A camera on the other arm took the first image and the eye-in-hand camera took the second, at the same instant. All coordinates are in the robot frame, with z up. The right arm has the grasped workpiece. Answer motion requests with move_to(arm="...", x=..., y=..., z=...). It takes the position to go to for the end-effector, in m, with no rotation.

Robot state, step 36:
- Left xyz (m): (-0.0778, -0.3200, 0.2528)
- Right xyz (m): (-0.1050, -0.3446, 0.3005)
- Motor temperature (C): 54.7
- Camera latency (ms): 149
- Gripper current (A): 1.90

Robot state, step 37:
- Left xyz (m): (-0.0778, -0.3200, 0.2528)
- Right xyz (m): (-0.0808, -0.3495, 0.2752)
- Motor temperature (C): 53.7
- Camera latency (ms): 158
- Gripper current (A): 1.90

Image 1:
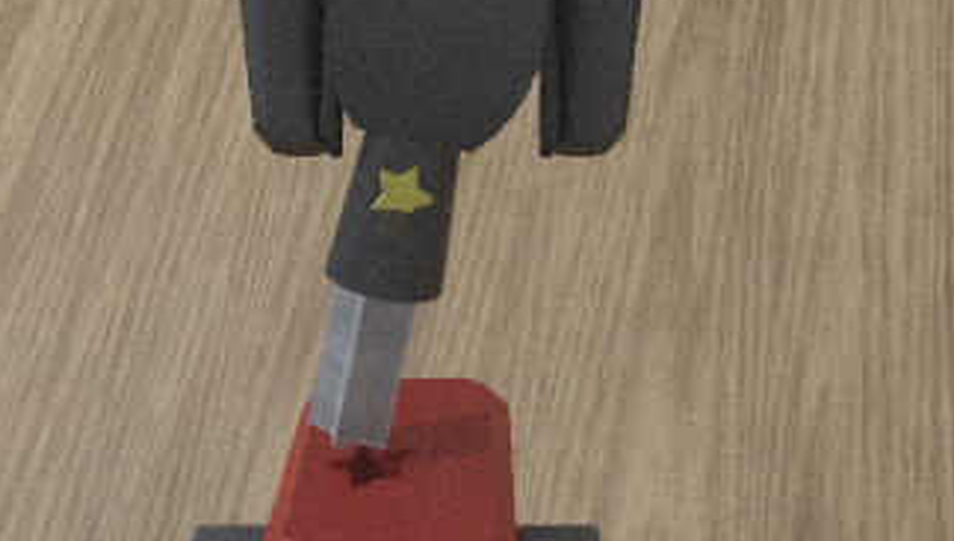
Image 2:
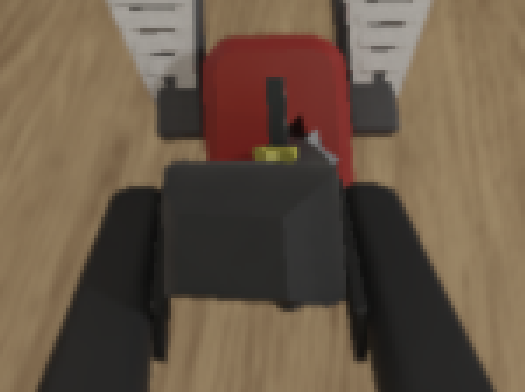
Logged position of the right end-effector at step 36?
(-0.1050, -0.3446, 0.3005)
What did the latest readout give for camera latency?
158 ms
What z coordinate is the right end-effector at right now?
0.2752
